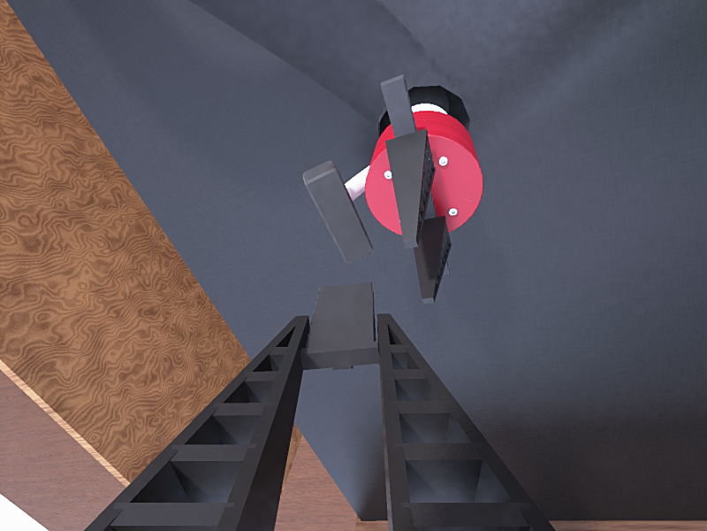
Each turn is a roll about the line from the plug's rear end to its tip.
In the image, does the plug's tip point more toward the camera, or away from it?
away
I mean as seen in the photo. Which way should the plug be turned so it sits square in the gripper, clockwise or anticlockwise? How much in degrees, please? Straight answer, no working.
6 deg clockwise
